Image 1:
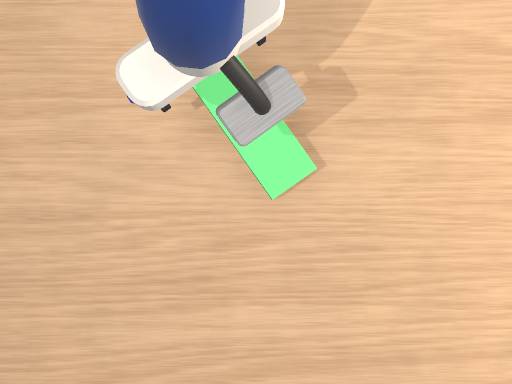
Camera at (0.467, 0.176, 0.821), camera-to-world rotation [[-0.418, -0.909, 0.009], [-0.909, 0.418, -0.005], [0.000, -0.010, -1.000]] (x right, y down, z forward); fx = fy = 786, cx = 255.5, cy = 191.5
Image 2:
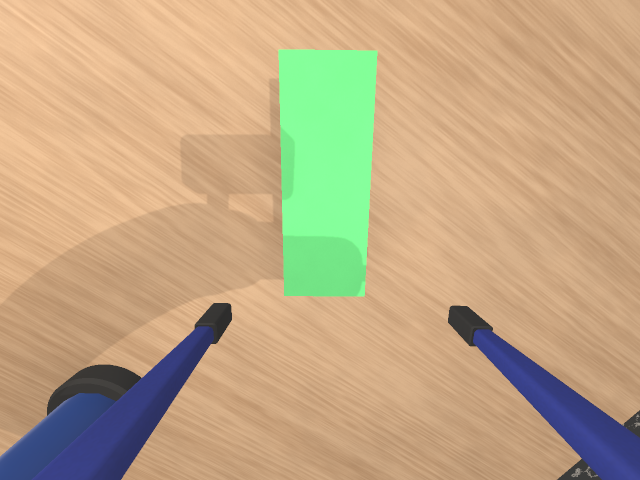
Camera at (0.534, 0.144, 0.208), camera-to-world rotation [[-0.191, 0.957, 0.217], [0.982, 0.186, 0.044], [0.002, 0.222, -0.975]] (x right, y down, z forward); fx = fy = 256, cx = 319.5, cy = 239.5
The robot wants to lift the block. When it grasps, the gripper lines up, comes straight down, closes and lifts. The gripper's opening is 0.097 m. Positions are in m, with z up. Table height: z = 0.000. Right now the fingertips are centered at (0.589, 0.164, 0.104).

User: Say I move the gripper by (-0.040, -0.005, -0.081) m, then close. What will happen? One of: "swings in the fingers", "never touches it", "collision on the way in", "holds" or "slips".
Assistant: holds

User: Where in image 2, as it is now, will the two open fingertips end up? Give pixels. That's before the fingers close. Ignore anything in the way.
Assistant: (268, 205) and (402, 207)

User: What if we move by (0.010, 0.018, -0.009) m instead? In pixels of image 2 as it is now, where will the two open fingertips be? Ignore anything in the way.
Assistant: (271, 327) and (468, 329)

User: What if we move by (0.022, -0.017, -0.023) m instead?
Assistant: (211, 321) and (386, 323)

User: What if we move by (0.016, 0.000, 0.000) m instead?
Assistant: (227, 343) and (437, 345)

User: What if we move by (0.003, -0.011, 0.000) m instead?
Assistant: (207, 313) and (422, 316)

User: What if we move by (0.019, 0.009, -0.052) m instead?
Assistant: (267, 300) and (413, 301)

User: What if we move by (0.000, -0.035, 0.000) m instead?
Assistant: (153, 298) and (373, 300)

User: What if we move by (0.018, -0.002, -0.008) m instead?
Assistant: (229, 335) and (425, 337)
